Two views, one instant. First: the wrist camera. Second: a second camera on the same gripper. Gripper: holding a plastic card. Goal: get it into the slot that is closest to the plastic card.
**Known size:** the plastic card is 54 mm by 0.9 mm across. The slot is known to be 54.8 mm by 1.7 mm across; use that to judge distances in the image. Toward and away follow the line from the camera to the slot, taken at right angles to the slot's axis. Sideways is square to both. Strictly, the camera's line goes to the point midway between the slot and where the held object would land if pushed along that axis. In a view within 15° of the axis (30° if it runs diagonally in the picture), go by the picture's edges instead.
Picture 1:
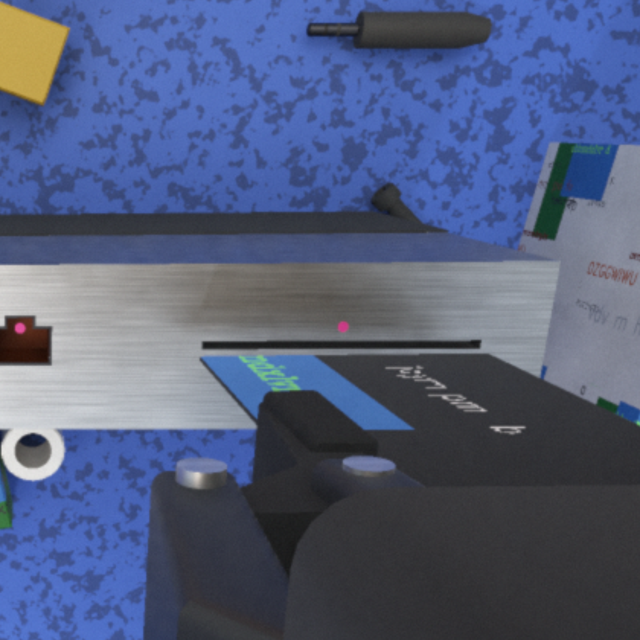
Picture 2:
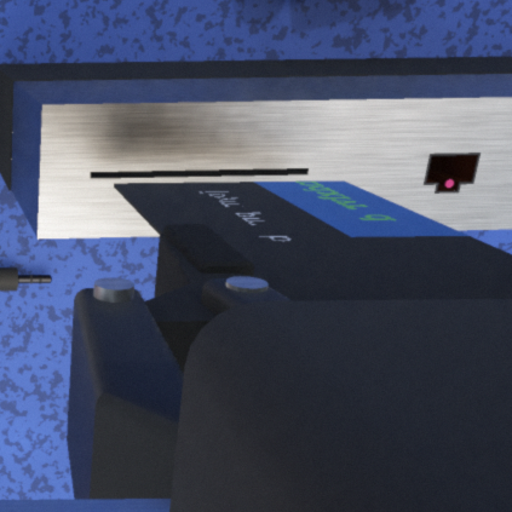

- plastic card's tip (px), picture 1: [343, 356]
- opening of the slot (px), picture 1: [340, 344]
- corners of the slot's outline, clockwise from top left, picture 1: [205, 341], [478, 340], [476, 348], [205, 349]
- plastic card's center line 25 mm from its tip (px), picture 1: [391, 389]
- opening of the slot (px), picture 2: [199, 173]
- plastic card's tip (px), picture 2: [228, 183]
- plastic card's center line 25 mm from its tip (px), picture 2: [266, 207]
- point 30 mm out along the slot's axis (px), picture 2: [244, 201]
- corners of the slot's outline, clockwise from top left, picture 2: [93, 172], [306, 168], [305, 174], [92, 178]
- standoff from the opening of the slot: 12 mm
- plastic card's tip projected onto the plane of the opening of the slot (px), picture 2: [211, 173]
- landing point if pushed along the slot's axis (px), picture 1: [326, 344]
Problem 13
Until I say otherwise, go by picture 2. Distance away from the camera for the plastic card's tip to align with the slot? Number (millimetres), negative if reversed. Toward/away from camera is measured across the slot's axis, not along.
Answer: -3
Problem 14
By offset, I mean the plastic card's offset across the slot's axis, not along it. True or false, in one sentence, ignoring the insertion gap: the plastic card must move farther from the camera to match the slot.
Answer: False, it must not move farther from the camera.
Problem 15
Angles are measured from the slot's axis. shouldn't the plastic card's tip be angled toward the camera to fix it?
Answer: yes
